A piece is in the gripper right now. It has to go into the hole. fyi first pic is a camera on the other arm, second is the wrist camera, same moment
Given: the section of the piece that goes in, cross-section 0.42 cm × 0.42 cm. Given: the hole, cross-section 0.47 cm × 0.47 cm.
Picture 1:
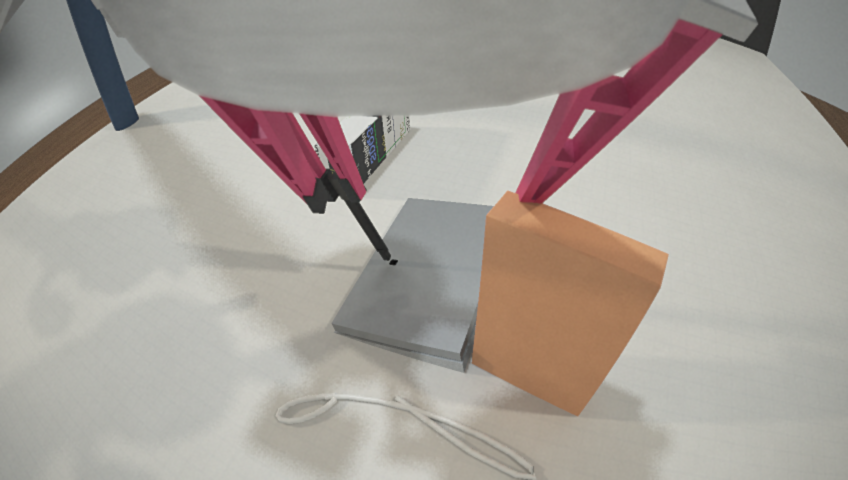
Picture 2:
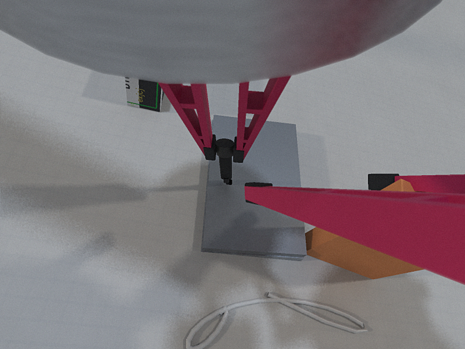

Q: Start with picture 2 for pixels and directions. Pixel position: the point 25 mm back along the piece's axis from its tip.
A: (225, 169)
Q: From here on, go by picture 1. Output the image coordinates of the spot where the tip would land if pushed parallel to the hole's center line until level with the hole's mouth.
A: (389, 262)
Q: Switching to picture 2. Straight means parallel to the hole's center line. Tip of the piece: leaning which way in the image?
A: Right
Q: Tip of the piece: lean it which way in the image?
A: Left
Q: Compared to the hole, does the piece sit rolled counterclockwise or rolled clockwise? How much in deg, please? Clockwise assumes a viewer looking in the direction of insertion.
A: Unclear from this view: somewhere between 13 degrees clockwise and 26 degrees counterclockwise. A closer look or another angle would help.
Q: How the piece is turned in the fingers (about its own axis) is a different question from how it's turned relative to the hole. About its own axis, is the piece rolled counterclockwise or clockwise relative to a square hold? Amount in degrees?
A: Hard to tell from this view: probably between 4 degrees clockwise and 35 degrees counterclockwise. A closer look or another angle would help.
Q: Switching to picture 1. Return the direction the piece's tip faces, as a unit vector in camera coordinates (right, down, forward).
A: [0.32, 0.63, 0.70]
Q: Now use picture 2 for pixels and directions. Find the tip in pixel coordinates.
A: (226, 180)
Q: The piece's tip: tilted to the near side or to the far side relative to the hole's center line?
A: far side
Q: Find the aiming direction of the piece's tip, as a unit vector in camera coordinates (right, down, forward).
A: [-0.01, 0.32, 0.95]
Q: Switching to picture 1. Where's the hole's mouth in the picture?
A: (393, 262)
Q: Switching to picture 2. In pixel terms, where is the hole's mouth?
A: (229, 181)
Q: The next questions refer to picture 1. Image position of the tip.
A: (387, 258)
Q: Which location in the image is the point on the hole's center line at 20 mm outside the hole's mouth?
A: (386, 236)
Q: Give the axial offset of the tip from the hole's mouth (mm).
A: 4 mm
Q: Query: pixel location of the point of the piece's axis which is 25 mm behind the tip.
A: (370, 230)
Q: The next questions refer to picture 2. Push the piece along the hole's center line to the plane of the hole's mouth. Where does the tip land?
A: (225, 182)
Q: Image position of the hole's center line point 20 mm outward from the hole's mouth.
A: (232, 169)
